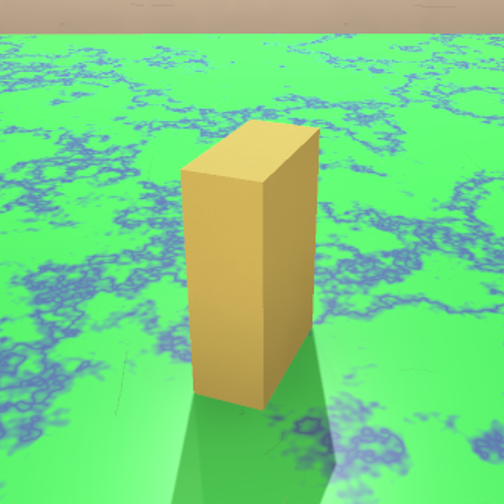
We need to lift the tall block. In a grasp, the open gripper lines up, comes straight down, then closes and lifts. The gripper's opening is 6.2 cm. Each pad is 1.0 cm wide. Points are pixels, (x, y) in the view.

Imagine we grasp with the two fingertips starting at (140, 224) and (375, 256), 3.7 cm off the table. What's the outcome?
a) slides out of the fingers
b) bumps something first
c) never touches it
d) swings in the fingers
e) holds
e
